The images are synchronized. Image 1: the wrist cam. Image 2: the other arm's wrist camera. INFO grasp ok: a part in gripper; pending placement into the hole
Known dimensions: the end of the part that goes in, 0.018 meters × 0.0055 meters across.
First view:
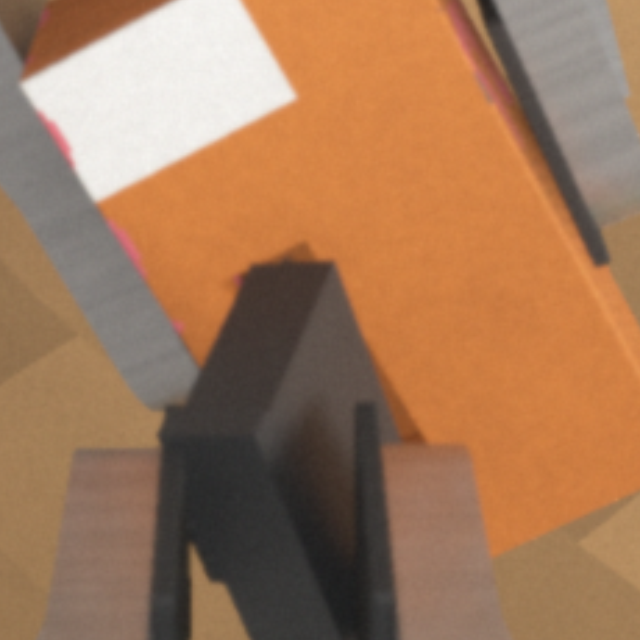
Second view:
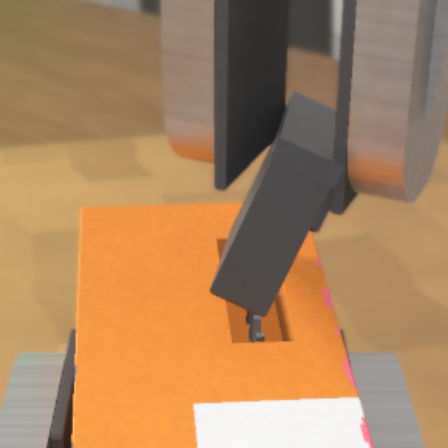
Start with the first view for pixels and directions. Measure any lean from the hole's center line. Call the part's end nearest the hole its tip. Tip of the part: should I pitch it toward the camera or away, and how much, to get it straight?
Away, 17°
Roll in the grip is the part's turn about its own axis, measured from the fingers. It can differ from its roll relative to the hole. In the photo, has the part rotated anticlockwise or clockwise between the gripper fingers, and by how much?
It has rotated 18° anticlockwise between the fingers.
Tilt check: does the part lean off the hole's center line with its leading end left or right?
right
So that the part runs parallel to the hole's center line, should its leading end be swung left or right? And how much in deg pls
18 degrees left
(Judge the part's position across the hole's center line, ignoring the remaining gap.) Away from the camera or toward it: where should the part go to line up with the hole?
Away from it
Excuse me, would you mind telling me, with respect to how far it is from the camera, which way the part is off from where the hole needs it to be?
Too near the camera
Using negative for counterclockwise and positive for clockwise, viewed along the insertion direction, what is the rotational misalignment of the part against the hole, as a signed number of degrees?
+14°
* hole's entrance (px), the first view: (334, 376)
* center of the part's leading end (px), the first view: (336, 368)
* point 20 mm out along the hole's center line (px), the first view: (340, 545)
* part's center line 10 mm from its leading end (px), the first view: (288, 485)
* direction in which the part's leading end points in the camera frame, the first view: [0.31, -0.64, 0.71]
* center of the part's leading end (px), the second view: (246, 271)
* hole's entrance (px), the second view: (254, 286)
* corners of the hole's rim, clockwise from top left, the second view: (216, 239), (273, 237), (297, 341), (232, 343)
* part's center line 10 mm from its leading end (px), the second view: (290, 180)
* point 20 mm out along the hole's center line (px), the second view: (260, 98)
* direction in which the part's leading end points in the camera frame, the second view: [-0.40, 0.85, 0.33]
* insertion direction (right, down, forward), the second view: [-0.01, 0.86, 0.51]
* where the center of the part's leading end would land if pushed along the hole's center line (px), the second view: (245, 297)
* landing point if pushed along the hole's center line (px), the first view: (335, 347)
